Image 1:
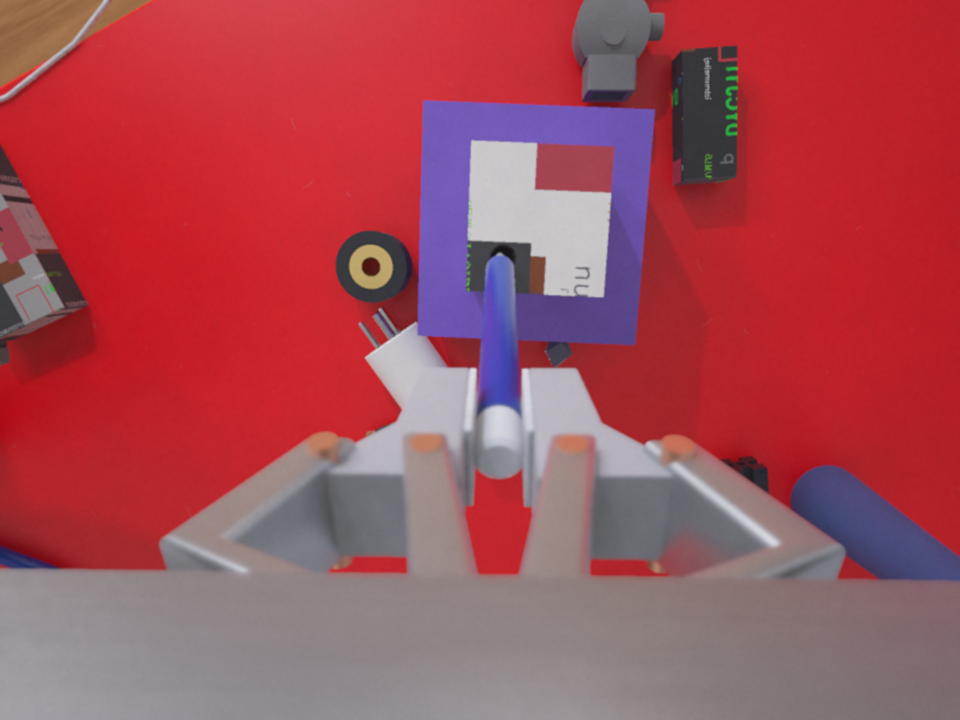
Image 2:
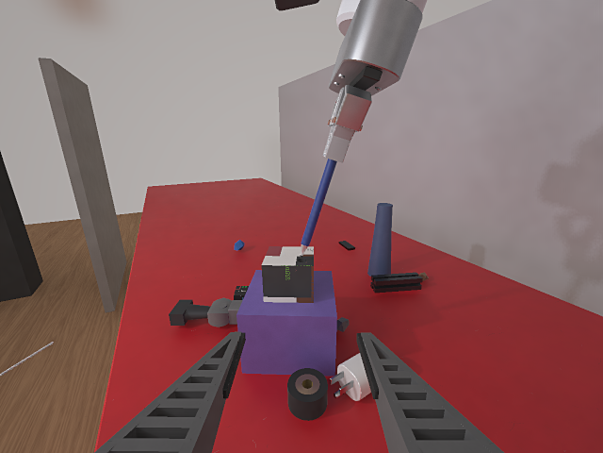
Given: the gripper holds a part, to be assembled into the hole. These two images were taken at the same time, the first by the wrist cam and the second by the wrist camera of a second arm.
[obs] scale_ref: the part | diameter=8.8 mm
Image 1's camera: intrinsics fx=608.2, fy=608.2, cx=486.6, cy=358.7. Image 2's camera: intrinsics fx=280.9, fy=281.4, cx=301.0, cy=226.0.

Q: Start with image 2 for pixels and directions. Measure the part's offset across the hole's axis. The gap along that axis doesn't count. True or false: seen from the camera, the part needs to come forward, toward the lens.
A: False
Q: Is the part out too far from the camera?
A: No
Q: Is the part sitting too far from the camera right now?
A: No
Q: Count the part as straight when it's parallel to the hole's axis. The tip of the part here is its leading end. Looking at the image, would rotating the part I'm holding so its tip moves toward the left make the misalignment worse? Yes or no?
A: Yes
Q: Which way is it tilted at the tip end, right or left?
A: left
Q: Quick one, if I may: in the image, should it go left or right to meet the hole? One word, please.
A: right
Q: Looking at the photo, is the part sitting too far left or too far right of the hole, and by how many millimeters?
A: Too far left, 1 mm
